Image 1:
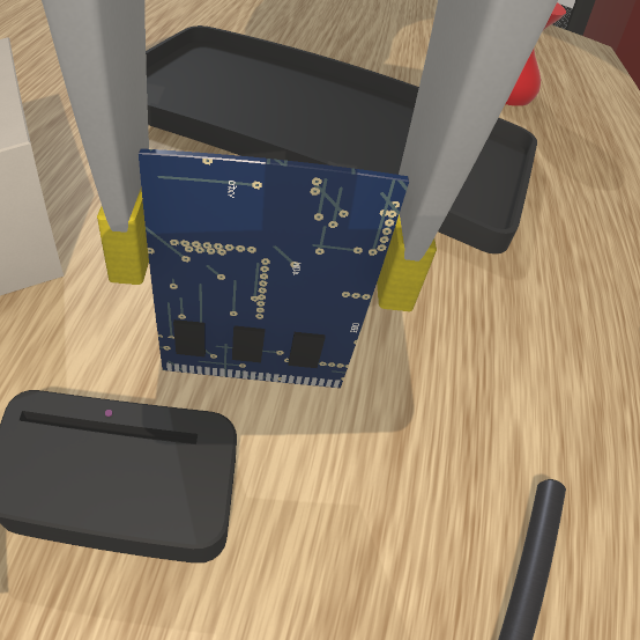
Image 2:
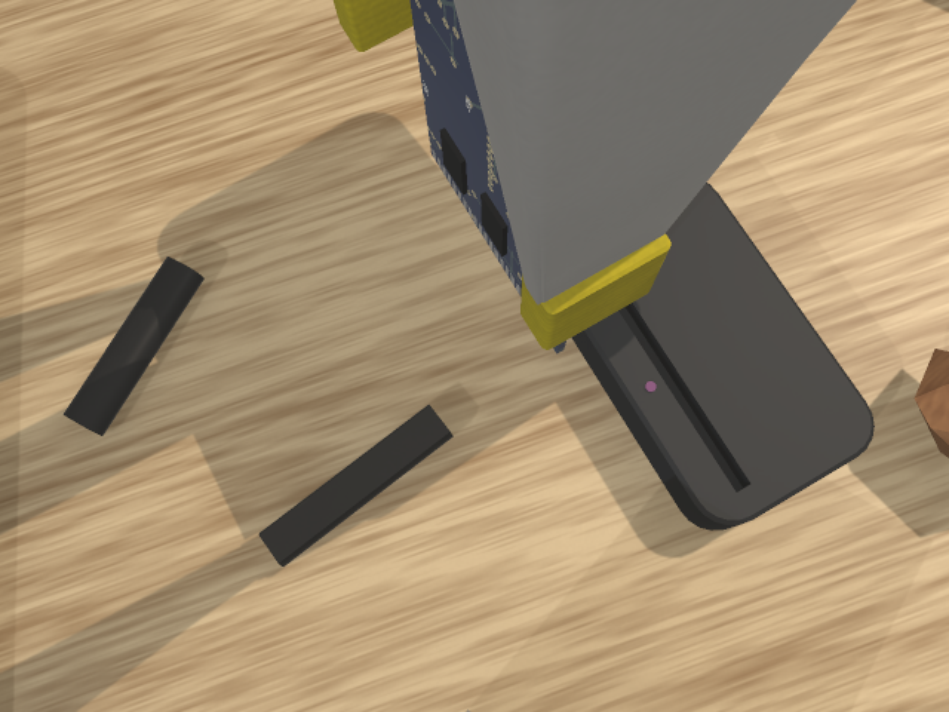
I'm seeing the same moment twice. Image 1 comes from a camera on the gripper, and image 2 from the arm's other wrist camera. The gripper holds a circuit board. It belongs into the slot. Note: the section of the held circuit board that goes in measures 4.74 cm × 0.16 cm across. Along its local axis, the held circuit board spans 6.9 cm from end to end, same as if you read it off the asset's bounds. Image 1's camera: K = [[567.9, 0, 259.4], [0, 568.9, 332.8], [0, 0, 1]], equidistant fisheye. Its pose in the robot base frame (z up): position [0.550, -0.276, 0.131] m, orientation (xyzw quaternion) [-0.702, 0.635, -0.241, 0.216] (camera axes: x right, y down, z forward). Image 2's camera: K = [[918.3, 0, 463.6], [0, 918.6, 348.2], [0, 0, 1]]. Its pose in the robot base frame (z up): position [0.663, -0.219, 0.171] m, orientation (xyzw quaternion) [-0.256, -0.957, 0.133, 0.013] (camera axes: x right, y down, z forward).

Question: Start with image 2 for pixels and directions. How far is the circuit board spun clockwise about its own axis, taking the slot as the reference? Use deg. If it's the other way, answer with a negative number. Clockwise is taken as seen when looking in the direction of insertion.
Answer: 0
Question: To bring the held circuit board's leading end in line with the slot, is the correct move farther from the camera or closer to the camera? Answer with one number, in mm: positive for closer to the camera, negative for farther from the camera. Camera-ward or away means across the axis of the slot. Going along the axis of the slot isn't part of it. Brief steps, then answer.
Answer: Image 2: leading end at [495, 249], slot at [670, 375]
Image 1: leading end at [251, 377], slot at [105, 427]
Let g be the gap along the axis, d the offset away from image 2's camera, and s the offset to the right in image 2
s ≈ -38.2 mm
In image 2 it looks 0.2 mm out along the axis: 0.29 g + 0.89 d + 0.35 s = 0.2
In image 1 it looks -0.2 mm out along the axis: 0.5 g - 0.84 d - 0.21 s = -0.2
Solving: g = 5.9 mm, d = 13.3 mm
Final answer: +13.3
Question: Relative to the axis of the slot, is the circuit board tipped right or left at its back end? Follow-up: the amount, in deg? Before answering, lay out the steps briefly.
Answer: Leading end at [495, 249]
30 mm back along its center line: [495, 178]
If it were straight, that would be at [493, 180]
The difference has a component of 1.2 px right
At about 6.2 px/mm, that's 1.2 / 6.2 = 0.2 mm
Its back end leans asin(0.2 / 30) = 0° that way
Final answer: 0°
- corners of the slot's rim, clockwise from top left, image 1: [22, 410], [197, 433], [196, 444], [18, 420]
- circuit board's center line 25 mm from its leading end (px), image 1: [257, 318]
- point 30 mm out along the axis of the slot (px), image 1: [83, 362]
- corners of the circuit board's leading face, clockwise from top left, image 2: [432, 156], [439, 152], [562, 348], [555, 352]
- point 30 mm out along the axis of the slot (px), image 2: [703, 331]
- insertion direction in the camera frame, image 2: [0.04, 0.26, 0.96]
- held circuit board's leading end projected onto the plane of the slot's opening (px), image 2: [495, 260]
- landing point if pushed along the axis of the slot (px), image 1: [250, 389]
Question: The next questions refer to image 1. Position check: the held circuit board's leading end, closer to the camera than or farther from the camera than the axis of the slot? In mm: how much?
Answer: 7.1 mm farther
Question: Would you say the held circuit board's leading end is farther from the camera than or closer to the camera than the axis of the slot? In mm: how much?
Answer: 7.1 mm farther
